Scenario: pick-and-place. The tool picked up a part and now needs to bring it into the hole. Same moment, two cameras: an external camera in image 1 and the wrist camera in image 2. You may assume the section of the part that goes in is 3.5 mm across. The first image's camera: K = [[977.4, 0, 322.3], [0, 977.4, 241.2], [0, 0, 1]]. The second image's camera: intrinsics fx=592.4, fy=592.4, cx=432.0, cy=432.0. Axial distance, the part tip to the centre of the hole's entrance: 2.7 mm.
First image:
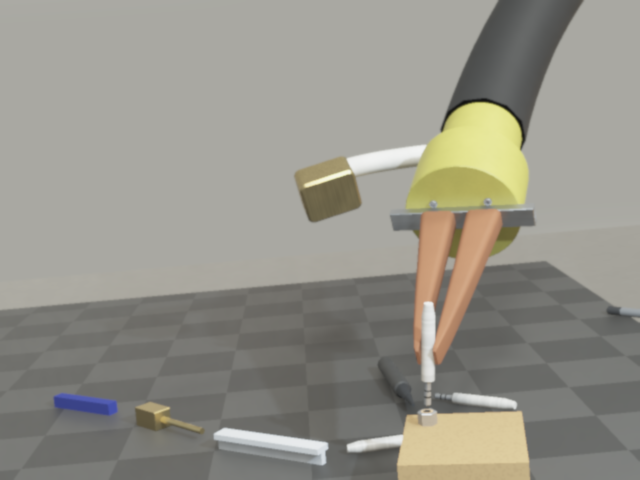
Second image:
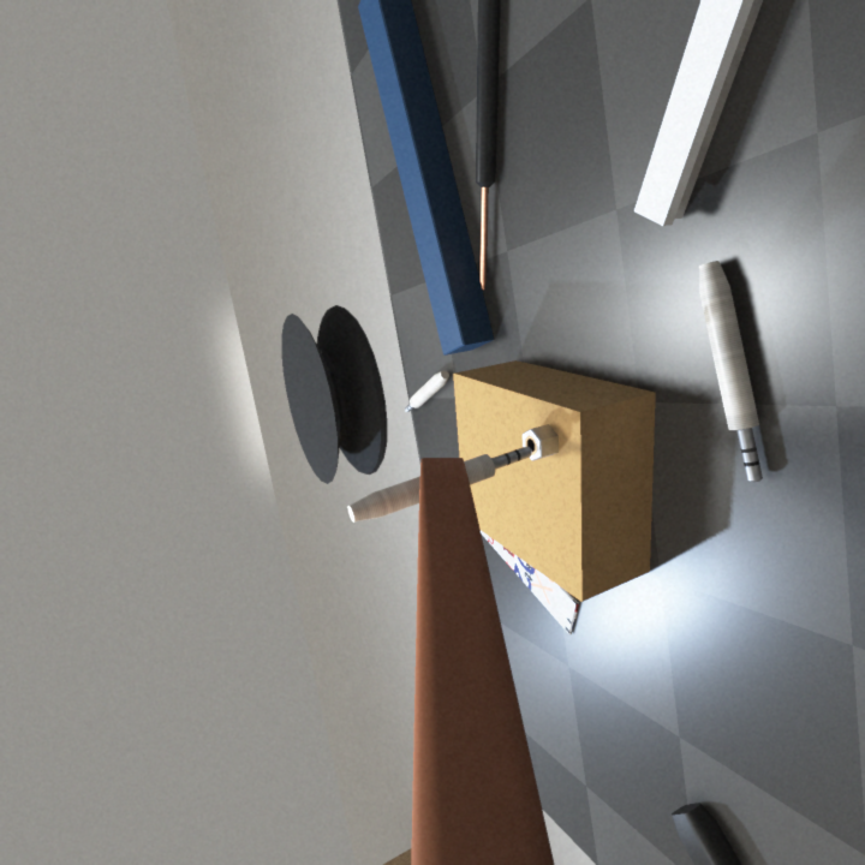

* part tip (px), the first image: (427,404)
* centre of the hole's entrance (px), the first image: (426,411)
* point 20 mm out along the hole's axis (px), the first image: (424,375)
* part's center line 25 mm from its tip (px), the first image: (428,360)
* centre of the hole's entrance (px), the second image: (531,445)
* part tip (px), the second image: (529,451)
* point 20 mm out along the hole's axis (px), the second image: (474,461)
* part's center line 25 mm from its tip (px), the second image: (455,477)
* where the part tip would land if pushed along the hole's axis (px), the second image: (536,449)
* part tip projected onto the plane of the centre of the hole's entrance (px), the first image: (428,409)
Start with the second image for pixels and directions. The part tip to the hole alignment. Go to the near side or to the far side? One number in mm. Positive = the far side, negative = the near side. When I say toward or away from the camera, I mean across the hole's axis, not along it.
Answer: 2.3
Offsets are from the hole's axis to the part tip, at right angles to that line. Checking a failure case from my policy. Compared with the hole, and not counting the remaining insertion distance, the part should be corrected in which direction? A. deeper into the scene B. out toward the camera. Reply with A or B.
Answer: A
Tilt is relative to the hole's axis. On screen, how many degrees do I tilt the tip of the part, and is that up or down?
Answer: 3°, down
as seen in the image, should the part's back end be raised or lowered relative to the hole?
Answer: it should be raised.
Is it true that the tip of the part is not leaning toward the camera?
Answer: No
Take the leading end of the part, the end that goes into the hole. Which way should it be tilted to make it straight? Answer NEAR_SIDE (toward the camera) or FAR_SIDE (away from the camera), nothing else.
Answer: FAR_SIDE
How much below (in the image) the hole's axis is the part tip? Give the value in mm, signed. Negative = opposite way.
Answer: 1.5
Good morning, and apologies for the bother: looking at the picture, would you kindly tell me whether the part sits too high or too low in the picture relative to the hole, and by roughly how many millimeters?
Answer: Too low, by 1.5 mm
